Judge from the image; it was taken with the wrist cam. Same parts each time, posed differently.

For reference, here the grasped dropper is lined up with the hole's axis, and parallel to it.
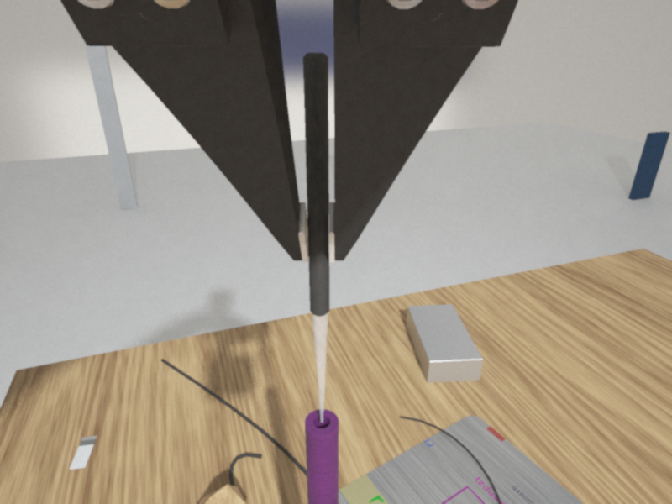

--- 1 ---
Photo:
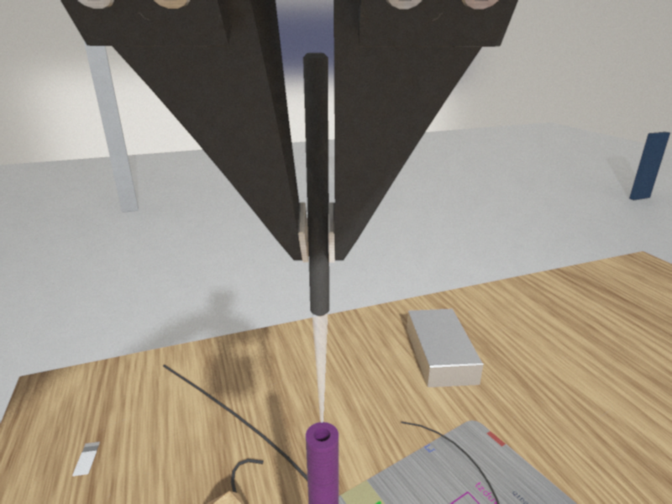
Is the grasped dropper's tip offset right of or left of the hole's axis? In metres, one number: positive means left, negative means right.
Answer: 0.000
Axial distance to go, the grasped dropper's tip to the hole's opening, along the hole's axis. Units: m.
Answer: 0.007 m

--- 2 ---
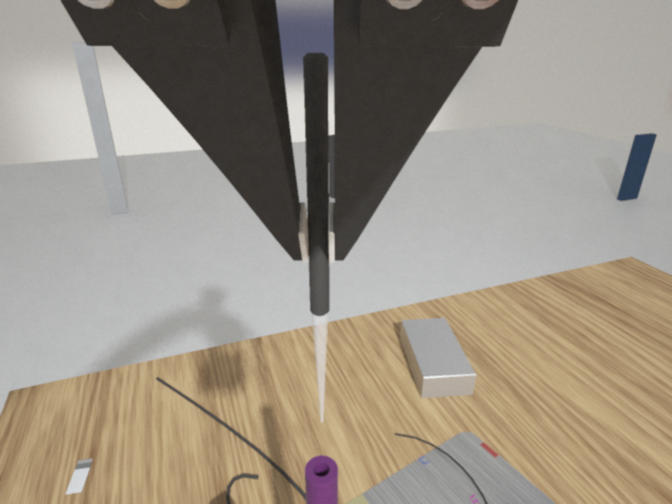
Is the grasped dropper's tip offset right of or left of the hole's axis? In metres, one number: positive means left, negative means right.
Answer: 0.000
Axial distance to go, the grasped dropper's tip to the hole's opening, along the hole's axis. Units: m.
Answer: 0.019 m

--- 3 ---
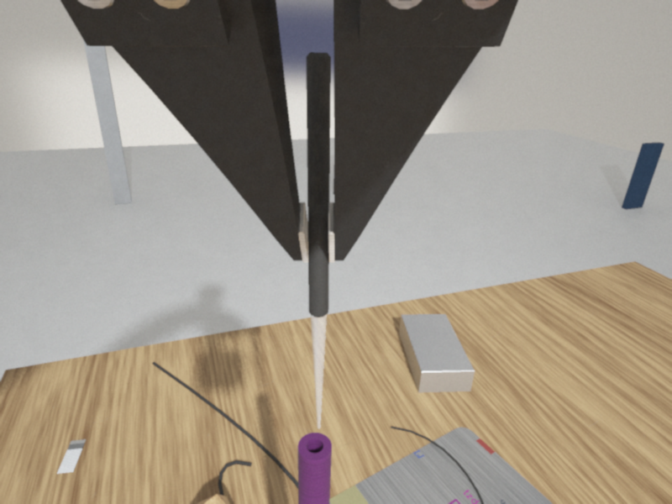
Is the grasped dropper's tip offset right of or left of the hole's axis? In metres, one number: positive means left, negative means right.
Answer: -0.001
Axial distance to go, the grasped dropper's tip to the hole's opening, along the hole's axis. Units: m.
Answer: 0.008 m

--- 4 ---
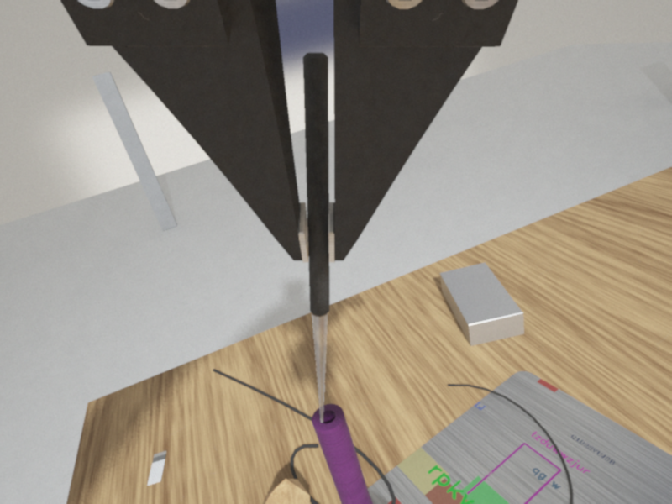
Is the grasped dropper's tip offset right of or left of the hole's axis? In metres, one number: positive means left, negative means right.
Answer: 0.003
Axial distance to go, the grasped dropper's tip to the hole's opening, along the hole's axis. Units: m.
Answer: 0.003 m
